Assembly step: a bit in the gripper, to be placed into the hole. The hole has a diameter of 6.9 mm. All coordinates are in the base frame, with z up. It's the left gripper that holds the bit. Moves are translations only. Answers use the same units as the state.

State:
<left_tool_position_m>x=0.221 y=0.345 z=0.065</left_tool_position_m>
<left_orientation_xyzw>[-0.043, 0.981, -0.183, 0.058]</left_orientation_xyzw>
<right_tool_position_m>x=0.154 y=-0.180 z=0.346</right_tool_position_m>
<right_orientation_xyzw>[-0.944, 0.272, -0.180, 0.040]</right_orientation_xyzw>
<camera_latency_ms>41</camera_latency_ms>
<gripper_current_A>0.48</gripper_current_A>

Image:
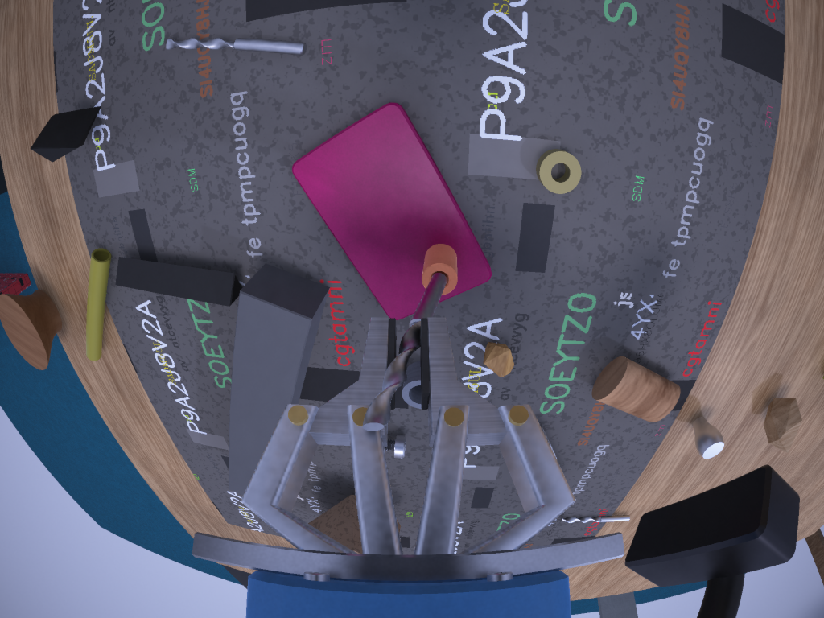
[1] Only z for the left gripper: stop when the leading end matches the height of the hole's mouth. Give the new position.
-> x=0.221 y=0.345 z=0.058
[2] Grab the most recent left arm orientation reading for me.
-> [-0.043, 0.981, -0.183, 0.058]
